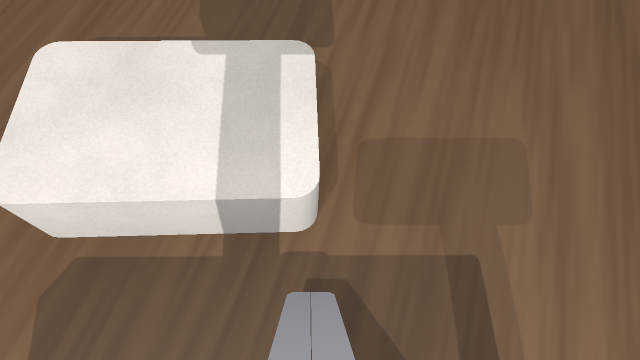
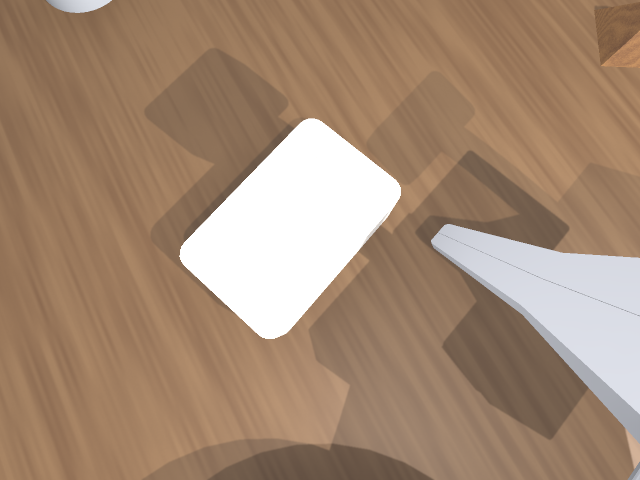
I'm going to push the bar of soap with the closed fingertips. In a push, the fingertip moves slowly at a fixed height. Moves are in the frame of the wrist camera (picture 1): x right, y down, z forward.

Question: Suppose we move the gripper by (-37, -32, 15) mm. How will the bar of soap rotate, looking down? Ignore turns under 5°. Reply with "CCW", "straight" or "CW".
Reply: straight
